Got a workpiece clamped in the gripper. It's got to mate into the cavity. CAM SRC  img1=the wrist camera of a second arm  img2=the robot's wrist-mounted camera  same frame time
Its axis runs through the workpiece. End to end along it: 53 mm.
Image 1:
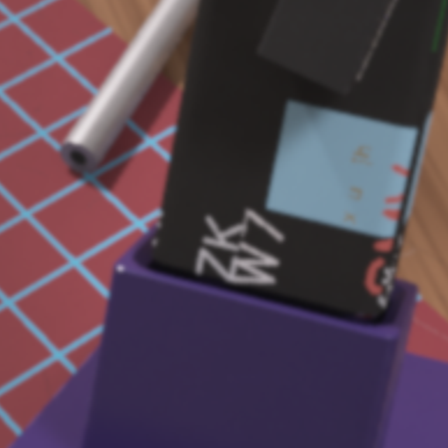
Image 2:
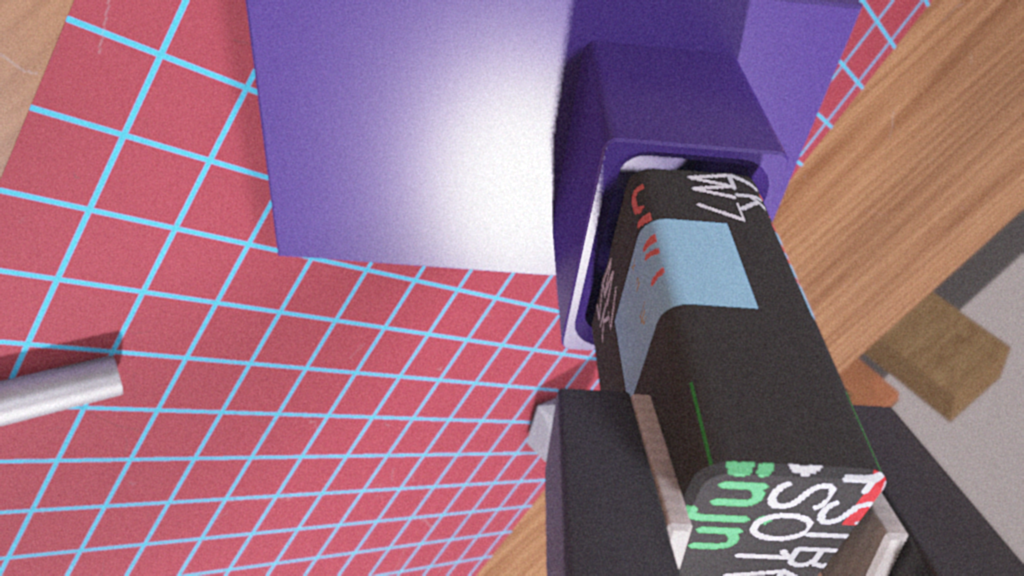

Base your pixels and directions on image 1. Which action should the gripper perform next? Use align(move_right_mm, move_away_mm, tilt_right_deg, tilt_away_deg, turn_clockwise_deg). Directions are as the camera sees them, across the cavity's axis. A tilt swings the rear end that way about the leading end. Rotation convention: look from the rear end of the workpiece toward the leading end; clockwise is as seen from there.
align(-0.3, 0.4, 0, 0, 0)

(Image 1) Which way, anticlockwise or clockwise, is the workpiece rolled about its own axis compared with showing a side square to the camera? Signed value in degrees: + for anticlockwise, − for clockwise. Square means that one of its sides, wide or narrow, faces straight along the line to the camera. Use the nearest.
-8
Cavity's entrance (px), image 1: (270, 274)
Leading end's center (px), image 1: (272, 274)
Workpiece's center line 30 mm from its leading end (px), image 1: (311, 89)
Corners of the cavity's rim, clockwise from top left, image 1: (173, 228), (396, 284), (378, 325), (139, 264)
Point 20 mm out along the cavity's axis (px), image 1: (295, 152)
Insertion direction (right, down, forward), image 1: [-0.17, 0.95, 0.27]
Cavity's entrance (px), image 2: (664, 262)
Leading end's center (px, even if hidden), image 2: (667, 261)
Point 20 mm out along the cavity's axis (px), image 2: (686, 352)
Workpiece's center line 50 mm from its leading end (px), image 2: (739, 542)
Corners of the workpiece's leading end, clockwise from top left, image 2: (635, 168), (754, 178), (693, 338), (593, 331)
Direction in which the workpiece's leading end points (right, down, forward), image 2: [-0.01, -0.67, 0.74]
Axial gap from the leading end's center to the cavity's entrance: 0.2 mm
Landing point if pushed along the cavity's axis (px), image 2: (667, 260)
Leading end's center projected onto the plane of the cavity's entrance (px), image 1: (272, 275)

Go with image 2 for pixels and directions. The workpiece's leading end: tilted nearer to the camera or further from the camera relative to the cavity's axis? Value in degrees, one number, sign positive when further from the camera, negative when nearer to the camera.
0

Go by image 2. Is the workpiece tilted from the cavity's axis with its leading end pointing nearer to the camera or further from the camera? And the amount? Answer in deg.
0 degrees
